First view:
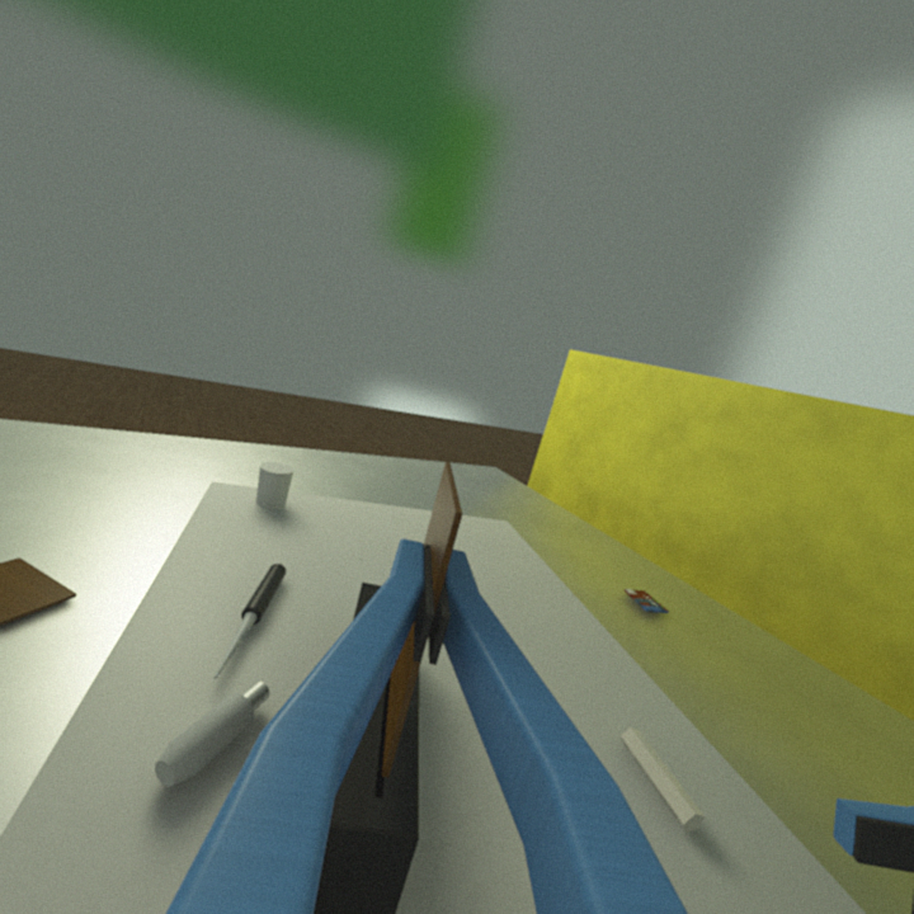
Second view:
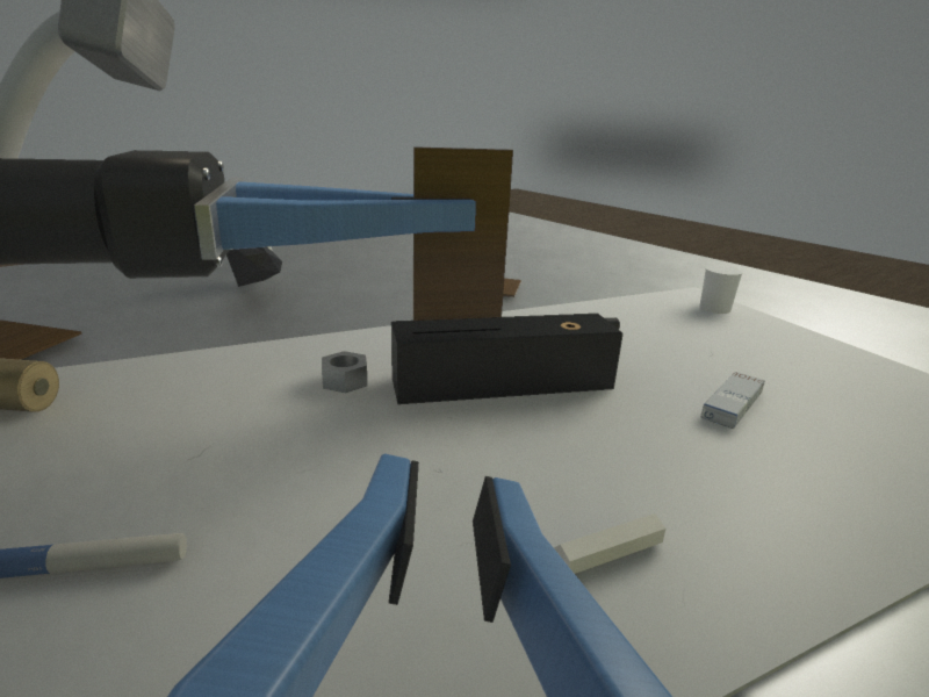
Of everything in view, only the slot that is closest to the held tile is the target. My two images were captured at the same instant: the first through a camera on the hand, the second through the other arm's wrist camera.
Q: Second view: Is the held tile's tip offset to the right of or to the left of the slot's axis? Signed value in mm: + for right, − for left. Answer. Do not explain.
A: 0.0

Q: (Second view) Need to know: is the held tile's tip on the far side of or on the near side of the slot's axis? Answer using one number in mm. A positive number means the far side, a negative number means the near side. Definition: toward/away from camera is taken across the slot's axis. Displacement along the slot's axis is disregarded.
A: -0.3
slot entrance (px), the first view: (385, 728)
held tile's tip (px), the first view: (390, 712)
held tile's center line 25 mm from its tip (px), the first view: (406, 653)
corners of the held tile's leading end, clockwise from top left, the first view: (391, 663), (396, 664), (388, 777), (382, 776)
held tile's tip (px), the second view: (457, 318)
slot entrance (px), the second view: (457, 331)
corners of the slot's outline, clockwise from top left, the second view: (412, 332), (500, 328), (501, 329), (413, 333)
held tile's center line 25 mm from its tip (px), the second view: (459, 274)
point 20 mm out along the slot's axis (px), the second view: (458, 297)
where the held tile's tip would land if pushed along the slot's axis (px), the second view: (457, 331)
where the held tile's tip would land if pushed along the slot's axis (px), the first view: (385, 729)
